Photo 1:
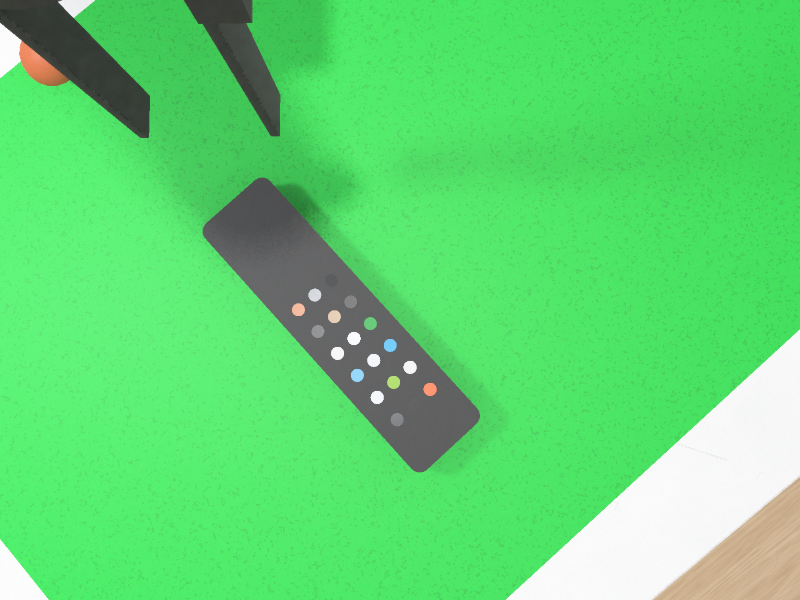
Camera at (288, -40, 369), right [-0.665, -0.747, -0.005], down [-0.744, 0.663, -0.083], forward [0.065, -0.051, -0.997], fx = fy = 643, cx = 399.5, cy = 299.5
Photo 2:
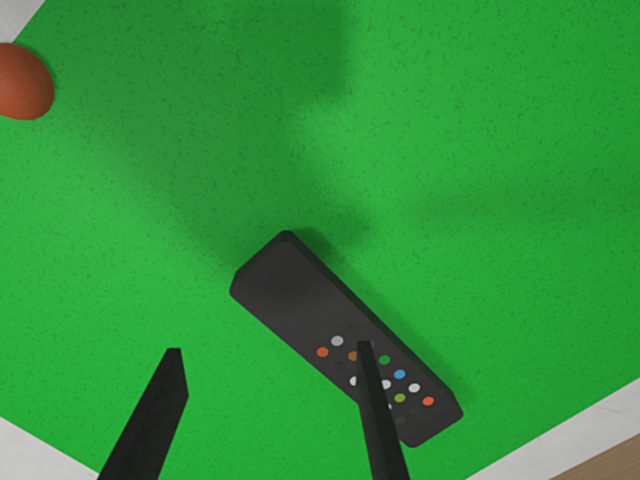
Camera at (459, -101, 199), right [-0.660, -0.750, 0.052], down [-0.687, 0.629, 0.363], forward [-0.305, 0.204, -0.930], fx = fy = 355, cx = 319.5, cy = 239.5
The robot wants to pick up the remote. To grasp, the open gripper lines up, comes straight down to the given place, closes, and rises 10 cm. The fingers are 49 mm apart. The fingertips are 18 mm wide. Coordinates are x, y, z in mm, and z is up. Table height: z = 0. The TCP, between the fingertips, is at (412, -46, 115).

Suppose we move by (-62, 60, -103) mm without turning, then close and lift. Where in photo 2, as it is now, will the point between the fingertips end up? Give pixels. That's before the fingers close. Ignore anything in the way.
(283, 362)

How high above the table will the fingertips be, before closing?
12 mm

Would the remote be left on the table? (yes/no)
yes

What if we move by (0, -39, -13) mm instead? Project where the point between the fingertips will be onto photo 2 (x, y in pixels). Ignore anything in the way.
(368, 264)

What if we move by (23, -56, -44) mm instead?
(350, 154)
